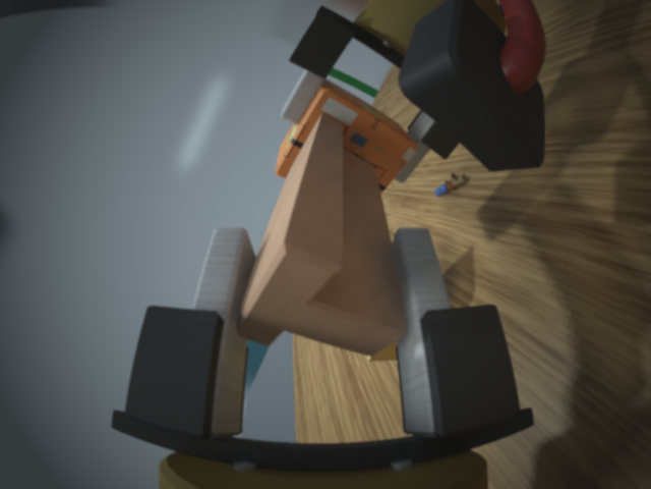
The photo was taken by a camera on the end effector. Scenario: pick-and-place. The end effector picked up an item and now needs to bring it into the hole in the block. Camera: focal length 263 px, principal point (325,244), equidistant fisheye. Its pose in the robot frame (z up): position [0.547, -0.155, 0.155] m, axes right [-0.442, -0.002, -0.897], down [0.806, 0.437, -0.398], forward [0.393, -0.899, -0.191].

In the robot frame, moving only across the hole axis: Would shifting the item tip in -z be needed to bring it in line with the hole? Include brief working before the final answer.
Move right ≈ 0.2 mm, along [-0.62, 0.01, -0.79]
Move away from the camera ≈ 4.1 mm, along [0.74, -0.32, -0.59]
z: 0.2 × -0.79 + 4.1 × -0.59 = -2.6 mm
Final answer: yes

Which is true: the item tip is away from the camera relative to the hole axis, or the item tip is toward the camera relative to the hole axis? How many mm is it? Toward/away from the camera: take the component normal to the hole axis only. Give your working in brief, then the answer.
Leading end at (336,159), hole at (337,161)
Gap along the axis ≈ 4.9 mm
Pushed straight in, it lands at (335,155)
Its miss has a component of 6.2 px toward the camera
Scale that way ≈ 1.5 px/mm
Offset = 6.2 / 1.5 = 4.1 mm
Final answer: 4.1 mm toward

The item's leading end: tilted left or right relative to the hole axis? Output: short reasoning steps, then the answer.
Leading end at (336,159)
50 mm back along its center line: (333,205)
If it were straight, that would be at (346,212)
The difference has a component of 11.5 px left
At about 2.42 px/mm, that's 11.5 / 2.42 = 4.8 mm
Its rear end leans asin(4.8 / 50) = 6° that way, so its leading end points right
Final answer: right

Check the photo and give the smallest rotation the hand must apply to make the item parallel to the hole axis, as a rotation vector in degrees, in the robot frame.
[-7, 2, 0]

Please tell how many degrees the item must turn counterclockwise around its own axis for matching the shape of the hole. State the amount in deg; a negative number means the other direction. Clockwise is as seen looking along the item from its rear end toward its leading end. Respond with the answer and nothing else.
-1

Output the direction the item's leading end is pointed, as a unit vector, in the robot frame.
[-0.26, -0.96, 0.07]

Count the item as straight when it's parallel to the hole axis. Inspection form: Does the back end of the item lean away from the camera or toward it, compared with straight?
The back end leans 5° toward the camera.

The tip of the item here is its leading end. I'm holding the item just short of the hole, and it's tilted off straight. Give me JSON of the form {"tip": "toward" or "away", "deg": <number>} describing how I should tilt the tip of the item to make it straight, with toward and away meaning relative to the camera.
{"tip": "toward", "deg": 5}

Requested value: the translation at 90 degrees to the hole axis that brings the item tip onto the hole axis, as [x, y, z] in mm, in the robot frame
[2.9, -1.3, -2.6]
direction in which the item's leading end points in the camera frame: [0.06, -0.65, 0.75]
